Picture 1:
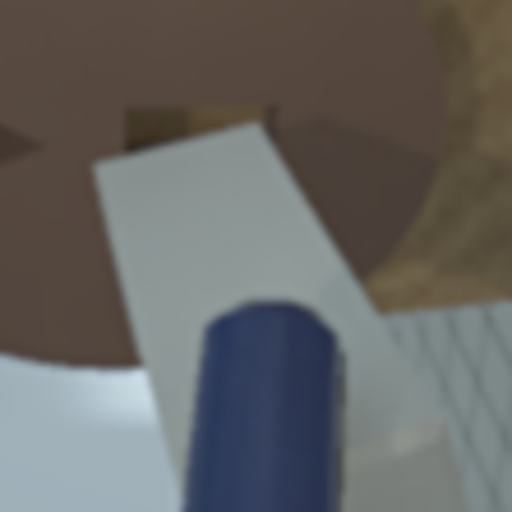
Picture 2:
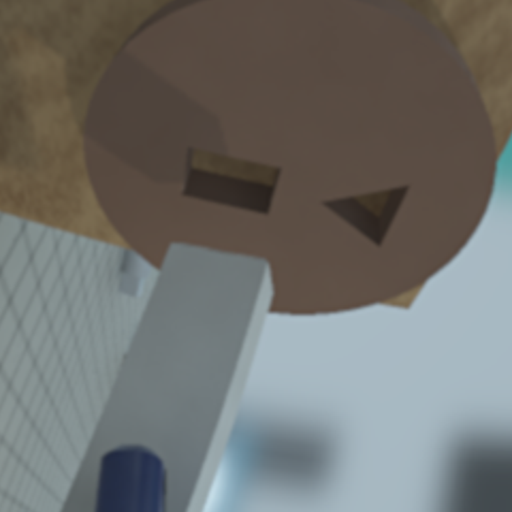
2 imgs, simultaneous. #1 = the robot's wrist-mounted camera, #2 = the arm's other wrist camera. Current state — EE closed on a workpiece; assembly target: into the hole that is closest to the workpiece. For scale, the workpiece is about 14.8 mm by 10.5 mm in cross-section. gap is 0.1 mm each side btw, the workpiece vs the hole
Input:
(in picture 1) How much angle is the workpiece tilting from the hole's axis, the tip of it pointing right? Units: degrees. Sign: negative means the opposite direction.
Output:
-6

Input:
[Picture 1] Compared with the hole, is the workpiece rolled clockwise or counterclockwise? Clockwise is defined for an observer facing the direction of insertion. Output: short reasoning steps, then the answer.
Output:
Across its tip, its midline runs from (119, 207) to (258, 170)
Matched to the hole, that would run from (116, 192) to (260, 185)
So it's rolled about 14° counterclockwise
So: Counterclockwise

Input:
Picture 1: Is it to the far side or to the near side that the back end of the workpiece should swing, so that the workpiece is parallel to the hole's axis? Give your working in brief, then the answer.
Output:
If it were straight, the workpiece would be seen about 40° from end-on
It's seen about 27° from end-on
Its back end leans 40 - 27 = 13° to the near side, so its tip points to the far side
So: Far side

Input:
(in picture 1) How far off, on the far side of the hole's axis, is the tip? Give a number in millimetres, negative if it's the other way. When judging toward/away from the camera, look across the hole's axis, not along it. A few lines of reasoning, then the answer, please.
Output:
Picture 1: tip at (189, 189), hole at (200, 148)
Picture 2: tip at (225, 264), hole at (229, 182)
Let g be the gap along the axis, d the offset away from picture 1's camera, and s the offset to the right in picture 1
s ≈ -1.7 mm
In picture 1 it looks 3.7 mm out along the axis: 0.62 g + 0.78 d + 0.01 s = 3.7
In picture 2 it looks 12.4 mm out along the axis: 0.67 g - 0.73 d + 0.12 s = 12.4
Solving: g = 12.9 mm, d = -5.5 mm
So: -5.5

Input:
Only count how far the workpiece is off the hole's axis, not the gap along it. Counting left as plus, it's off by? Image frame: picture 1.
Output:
1.7 mm
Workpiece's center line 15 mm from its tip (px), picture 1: (221, 268)
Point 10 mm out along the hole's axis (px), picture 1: (210, 210)
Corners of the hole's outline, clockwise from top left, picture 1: (125, 106), (278, 105), (272, 185), (125, 187)
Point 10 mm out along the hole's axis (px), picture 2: (218, 225)
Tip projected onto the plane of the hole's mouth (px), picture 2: (238, 207)
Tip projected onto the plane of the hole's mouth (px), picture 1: (178, 108)

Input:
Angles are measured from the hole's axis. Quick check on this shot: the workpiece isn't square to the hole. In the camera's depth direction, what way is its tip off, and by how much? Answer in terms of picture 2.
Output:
Toward the camera, 14°

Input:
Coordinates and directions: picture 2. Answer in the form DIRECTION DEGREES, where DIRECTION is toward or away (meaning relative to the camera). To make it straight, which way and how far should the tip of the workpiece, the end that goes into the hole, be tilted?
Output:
away 14
